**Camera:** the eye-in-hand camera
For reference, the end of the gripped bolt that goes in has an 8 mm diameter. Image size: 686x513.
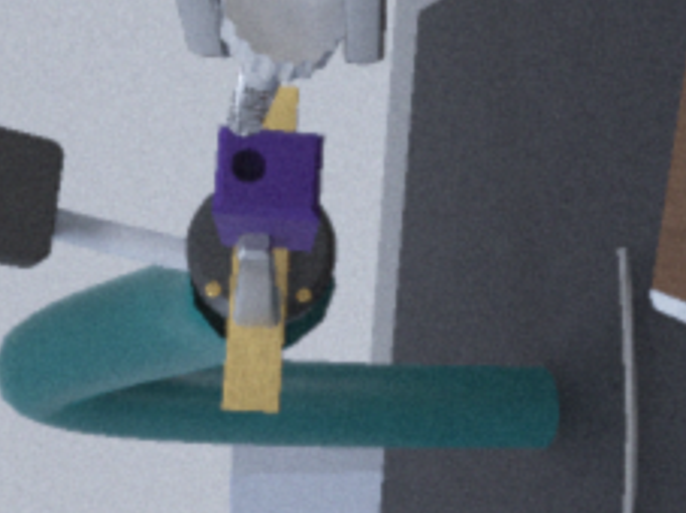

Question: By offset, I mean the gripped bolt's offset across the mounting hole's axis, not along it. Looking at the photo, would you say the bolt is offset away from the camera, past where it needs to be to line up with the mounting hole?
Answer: Yes

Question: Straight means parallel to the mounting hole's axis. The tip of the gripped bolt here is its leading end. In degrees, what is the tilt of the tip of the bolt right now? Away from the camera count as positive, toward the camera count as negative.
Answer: +2°

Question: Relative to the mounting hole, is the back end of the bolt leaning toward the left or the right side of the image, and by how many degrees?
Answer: Toward the right side, 9 degrees

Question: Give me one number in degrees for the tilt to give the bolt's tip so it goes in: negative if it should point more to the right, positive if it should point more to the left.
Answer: -9°
